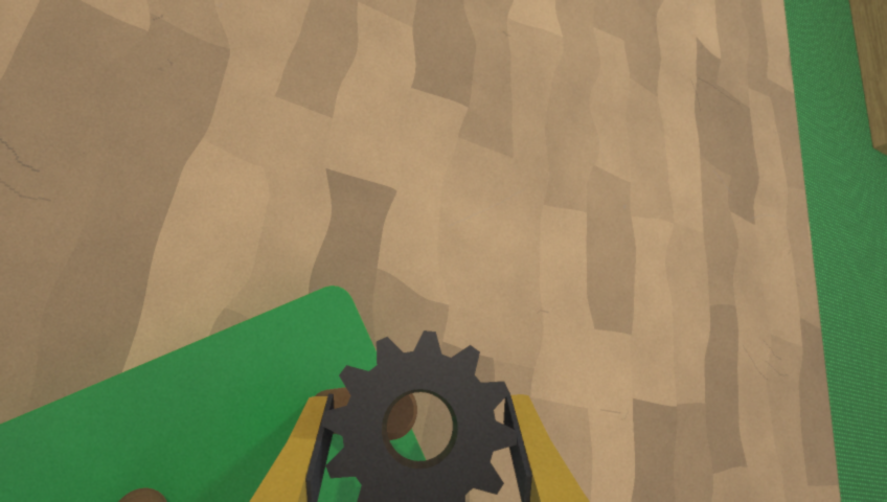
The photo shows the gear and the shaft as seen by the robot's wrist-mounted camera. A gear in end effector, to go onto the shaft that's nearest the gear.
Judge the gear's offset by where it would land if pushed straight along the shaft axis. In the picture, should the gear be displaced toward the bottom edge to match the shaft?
No
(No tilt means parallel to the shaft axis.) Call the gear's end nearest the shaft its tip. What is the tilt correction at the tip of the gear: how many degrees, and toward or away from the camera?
24° toward the camera
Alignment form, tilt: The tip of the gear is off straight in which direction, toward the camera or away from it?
The tip is off straight by 24° away from the camera.
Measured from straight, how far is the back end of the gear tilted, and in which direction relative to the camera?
24°, toward the camera
